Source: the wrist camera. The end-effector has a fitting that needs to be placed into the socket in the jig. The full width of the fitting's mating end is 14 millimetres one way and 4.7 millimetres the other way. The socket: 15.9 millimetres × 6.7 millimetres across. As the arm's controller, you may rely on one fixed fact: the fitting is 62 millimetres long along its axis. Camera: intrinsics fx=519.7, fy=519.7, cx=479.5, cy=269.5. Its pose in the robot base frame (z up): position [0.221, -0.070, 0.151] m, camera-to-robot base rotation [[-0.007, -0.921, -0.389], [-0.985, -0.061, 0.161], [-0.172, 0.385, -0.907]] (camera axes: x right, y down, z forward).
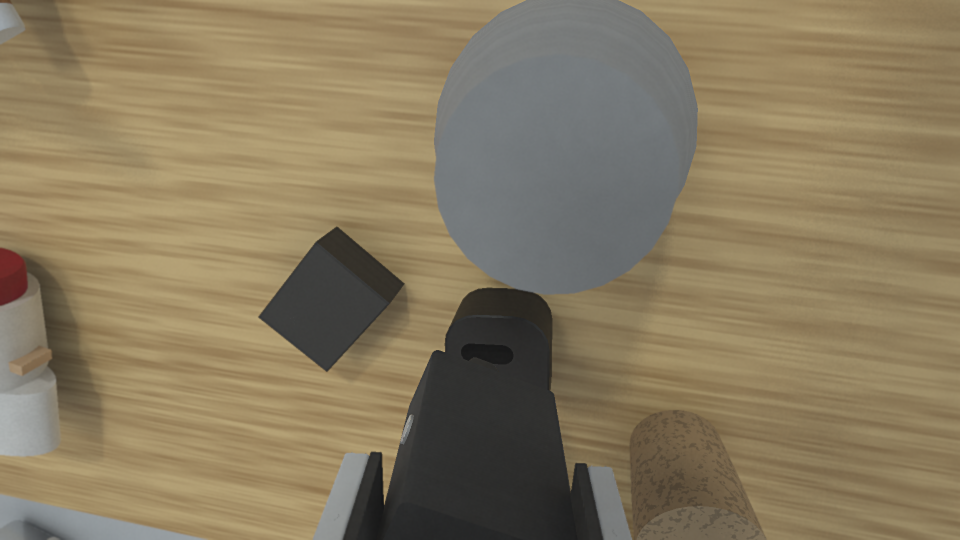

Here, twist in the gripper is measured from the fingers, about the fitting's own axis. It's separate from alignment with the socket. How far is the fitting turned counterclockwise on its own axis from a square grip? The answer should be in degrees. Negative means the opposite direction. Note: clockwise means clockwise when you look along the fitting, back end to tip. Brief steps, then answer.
Across its tip, its midline runs from (471, 359) to (493, 367)
Square in the fingers, that would run from (470, 363) to (494, 364)
So it's rolled about 20° clockwise
Answer: -20

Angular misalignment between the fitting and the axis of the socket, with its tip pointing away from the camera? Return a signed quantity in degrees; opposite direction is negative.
+3

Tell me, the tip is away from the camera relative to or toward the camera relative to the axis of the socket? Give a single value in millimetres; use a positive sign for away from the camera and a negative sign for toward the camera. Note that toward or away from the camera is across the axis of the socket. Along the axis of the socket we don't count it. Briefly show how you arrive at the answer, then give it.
Tip at (482, 363), socket at (486, 354)
Gap along the axis ≈ 12.0 mm
Pushed straight in, it lands at (489, 341)
Its miss has a component of 12.8 px toward the camera
Scale that way ≈ 2.86 px/mm
Offset = 12.8 / 2.86 = 4.5 mm
Answer: -4.5

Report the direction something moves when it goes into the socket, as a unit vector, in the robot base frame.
[0.00, 0.00, -1.00]

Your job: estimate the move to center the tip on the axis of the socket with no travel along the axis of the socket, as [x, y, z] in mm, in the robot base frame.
[-4.4, 0.8, 0.0]

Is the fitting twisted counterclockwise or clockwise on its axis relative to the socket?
Clockwise

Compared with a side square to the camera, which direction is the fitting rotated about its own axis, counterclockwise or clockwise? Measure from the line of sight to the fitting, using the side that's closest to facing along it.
Clockwise

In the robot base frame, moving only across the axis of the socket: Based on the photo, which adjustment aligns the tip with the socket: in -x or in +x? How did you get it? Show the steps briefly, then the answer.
Move right ≈ 0.4 mm, along [-0.25, -0.97, 0.00]
Move away from the camera ≈ 4.5 mm, along [-0.97, 0.25, 0.00]
x: 0.4 × -0.25 + 4.5 × -0.97 = -4.5 mm
Answer: -x

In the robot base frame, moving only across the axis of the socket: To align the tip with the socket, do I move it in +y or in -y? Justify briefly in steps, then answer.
Move right ≈ 0.4 mm, along [-0.25, -0.97, 0.00]
Move away from the camera ≈ 4.5 mm, along [-0.97, 0.25, 0.00]
y: 0.4 × -0.97 + 4.5 × 0.25 = 0.7 mm
Answer: +y

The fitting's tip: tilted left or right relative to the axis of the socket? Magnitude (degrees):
Left, 8°

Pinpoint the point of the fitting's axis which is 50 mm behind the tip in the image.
(475, 511)

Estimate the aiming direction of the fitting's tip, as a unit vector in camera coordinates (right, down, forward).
[0.03, -0.38, 0.92]

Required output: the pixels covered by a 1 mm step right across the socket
3.4

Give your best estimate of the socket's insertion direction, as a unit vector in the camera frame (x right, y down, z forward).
[0.17, -0.38, 0.91]

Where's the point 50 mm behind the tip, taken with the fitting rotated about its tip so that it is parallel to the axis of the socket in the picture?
(437, 510)
